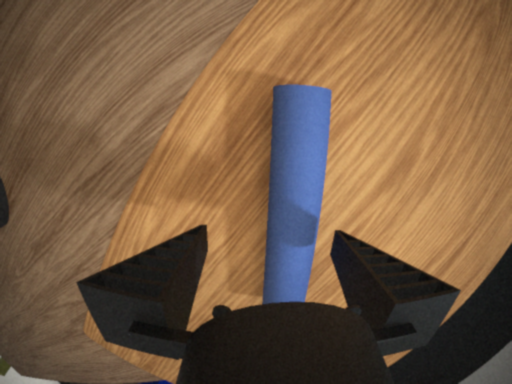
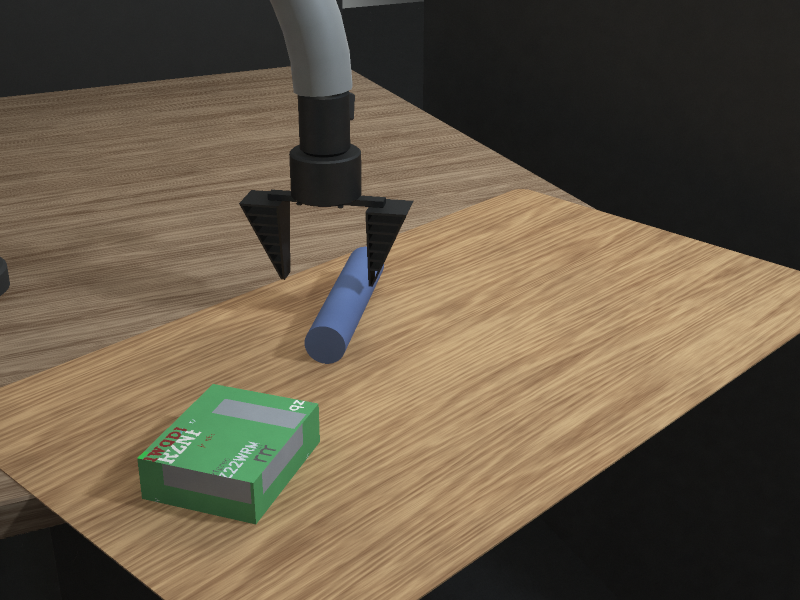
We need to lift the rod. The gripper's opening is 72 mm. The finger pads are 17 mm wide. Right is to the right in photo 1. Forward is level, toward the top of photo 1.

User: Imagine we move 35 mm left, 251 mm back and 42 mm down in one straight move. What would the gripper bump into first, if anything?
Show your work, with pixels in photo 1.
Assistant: Path of the gripper's tip: (271, 241) to (236, 378)
Height above the table: 37 mm to -5 mm
After 69 mm, a finger hits the rod at (300, 316).
Answer: The rod

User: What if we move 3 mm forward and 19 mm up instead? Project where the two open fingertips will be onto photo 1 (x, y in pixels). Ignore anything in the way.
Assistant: (199, 251) and (342, 255)

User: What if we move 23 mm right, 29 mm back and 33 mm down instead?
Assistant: (250, 250) and (343, 252)

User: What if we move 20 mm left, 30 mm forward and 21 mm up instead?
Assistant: (150, 201) and (310, 209)
